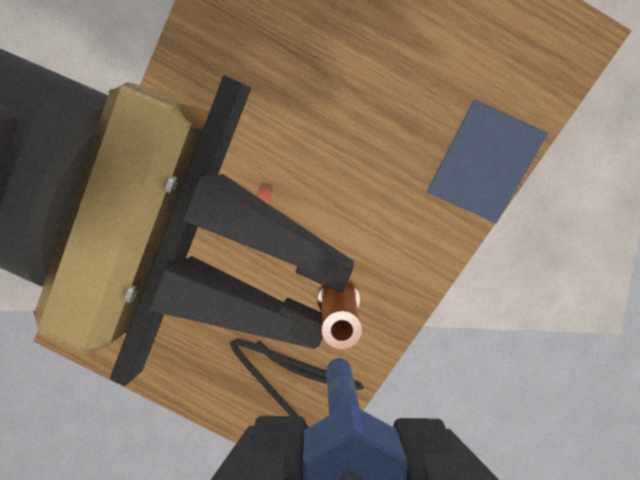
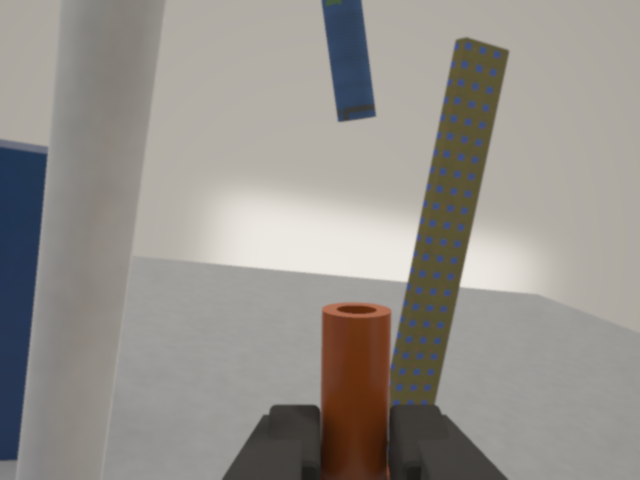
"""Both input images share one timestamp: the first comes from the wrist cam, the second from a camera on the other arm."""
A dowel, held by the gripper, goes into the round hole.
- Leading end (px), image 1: (338, 370)
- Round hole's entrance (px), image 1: (341, 330)
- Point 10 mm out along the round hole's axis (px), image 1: (343, 344)
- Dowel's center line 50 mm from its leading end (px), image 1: (351, 465)
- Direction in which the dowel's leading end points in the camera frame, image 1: [0.00, -0.04, 1.00]
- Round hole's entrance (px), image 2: (356, 309)
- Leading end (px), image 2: (357, 119)
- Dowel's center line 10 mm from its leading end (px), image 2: (347, 48)
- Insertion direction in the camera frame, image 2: [-0.01, 1.00, 0.10]
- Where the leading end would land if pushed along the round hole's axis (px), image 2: (353, 312)
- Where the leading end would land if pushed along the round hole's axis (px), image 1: (335, 325)

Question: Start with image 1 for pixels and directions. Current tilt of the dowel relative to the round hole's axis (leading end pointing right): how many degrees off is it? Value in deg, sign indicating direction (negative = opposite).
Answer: -1.1

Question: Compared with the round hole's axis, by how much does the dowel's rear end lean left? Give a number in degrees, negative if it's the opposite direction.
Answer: -1.1

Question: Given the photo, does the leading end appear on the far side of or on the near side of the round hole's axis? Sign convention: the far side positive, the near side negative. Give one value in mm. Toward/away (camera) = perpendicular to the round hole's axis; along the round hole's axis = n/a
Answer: -1.6

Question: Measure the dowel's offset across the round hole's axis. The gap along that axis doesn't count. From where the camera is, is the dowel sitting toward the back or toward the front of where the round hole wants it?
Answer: front

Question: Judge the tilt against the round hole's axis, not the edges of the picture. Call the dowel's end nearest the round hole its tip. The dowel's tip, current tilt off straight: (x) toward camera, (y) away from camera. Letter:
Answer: y

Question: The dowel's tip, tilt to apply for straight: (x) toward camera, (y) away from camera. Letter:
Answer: x
